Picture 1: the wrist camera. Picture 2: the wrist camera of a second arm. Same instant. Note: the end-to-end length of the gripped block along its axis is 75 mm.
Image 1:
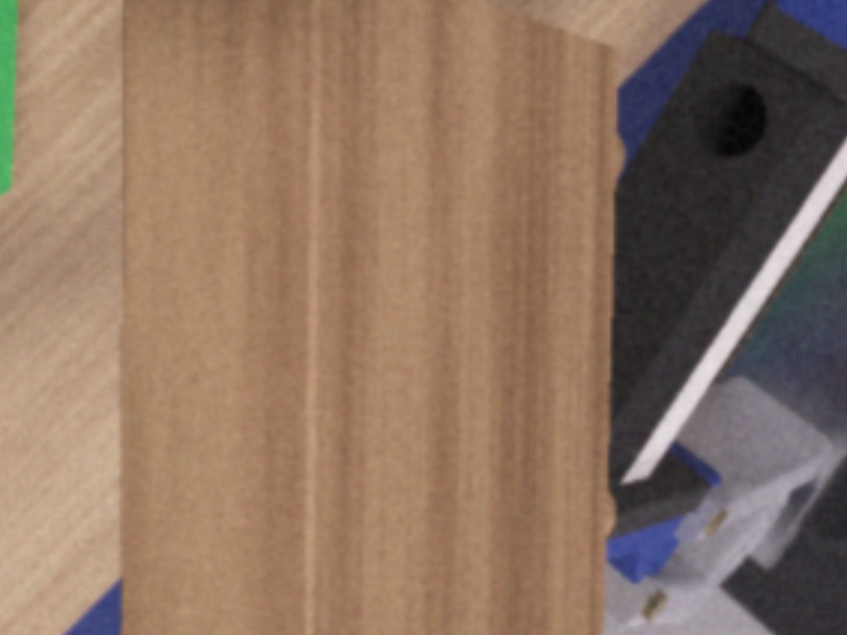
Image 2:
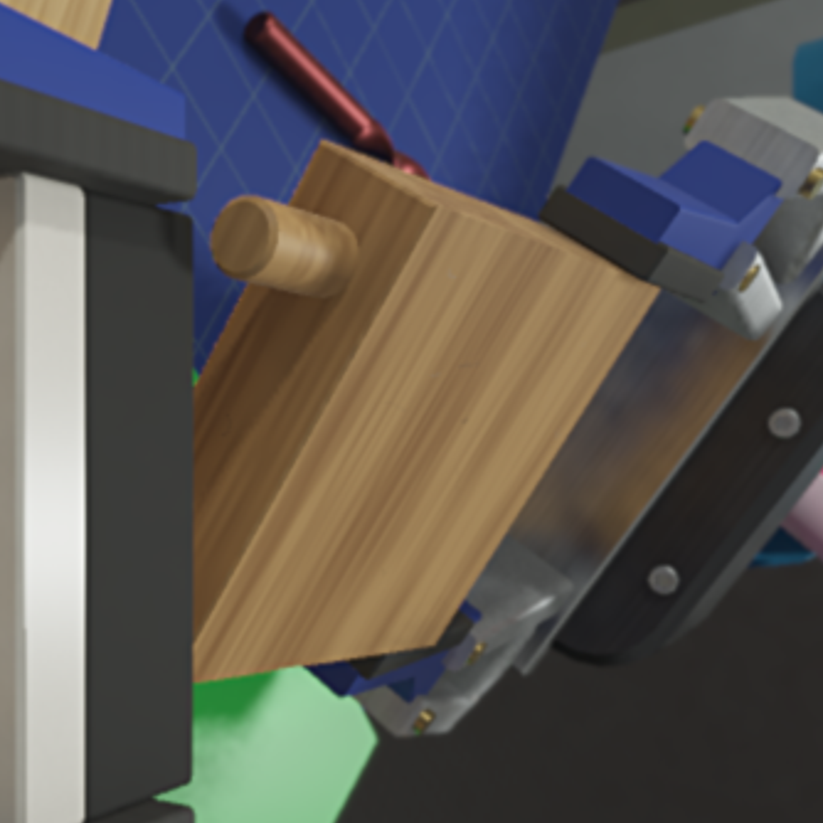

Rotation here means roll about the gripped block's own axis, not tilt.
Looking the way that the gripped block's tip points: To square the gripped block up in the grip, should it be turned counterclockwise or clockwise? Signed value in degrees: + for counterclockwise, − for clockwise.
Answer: 2

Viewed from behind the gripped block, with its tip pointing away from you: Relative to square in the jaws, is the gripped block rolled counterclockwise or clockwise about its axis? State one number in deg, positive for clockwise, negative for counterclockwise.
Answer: 2

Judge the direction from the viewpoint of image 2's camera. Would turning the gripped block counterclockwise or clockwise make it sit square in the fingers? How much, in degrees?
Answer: clockwise, 2 deg

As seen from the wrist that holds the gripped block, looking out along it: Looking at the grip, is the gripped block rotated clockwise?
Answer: yes
